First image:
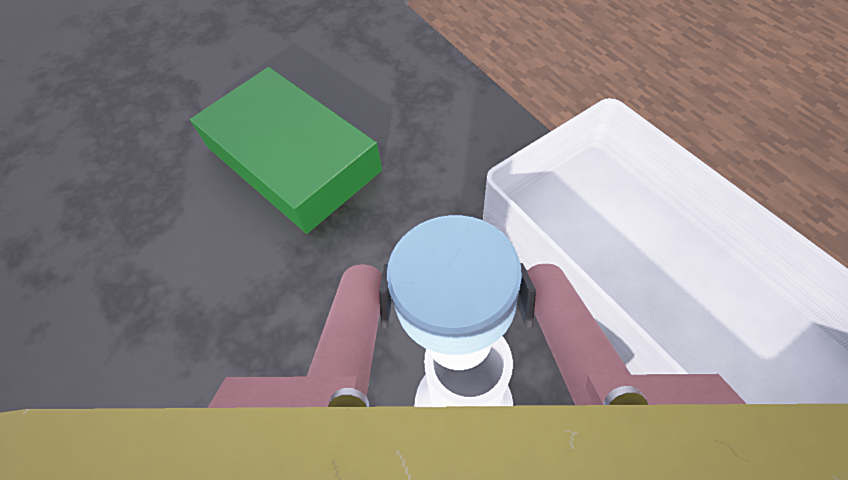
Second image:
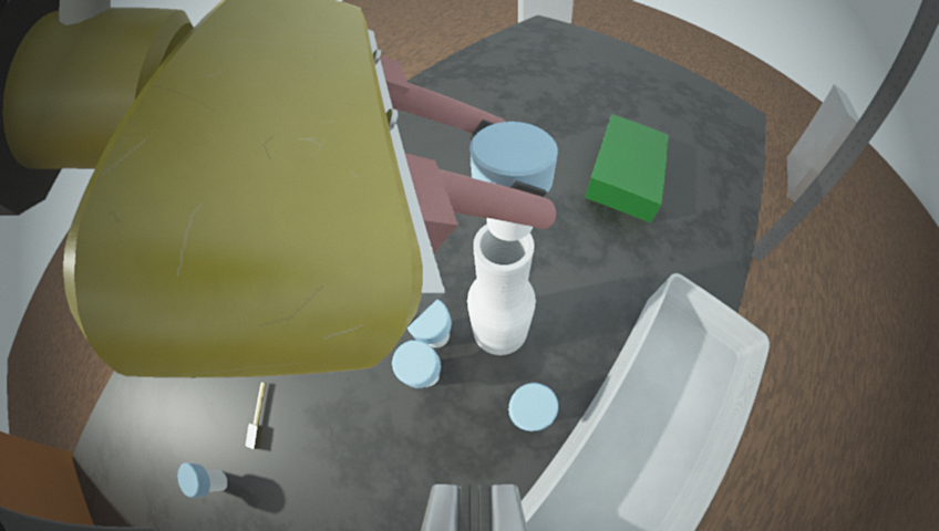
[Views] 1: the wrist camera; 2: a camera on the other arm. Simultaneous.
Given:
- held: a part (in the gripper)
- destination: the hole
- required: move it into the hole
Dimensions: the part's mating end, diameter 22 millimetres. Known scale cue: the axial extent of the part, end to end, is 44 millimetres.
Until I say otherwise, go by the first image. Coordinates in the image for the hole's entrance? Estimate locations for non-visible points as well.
[468, 361]

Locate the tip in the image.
[458, 336]

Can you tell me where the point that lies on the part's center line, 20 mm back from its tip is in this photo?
[456, 310]

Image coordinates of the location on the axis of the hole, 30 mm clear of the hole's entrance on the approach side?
[471, 327]

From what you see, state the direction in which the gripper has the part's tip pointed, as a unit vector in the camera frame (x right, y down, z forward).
[0.10, 0.52, 0.85]

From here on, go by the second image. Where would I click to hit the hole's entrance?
[503, 244]

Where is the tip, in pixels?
[510, 222]

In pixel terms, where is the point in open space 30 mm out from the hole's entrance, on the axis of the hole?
[504, 203]

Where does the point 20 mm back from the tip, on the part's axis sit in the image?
[511, 190]

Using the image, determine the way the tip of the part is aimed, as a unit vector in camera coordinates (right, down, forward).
[0.05, 0.52, 0.85]

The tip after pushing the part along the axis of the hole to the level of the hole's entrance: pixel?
[509, 236]

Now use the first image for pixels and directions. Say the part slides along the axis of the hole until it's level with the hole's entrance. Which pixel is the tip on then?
[458, 348]

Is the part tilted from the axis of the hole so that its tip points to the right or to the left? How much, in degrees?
3° right

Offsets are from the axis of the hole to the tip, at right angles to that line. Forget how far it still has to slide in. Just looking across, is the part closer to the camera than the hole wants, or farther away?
farther away

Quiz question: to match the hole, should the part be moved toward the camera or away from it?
Toward it

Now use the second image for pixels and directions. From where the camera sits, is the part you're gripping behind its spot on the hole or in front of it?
Behind

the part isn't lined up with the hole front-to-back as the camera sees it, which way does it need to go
forward, toward the camera

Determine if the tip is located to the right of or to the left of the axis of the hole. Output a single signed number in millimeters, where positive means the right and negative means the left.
2.6

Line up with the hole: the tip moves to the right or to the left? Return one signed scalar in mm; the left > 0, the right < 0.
2.6
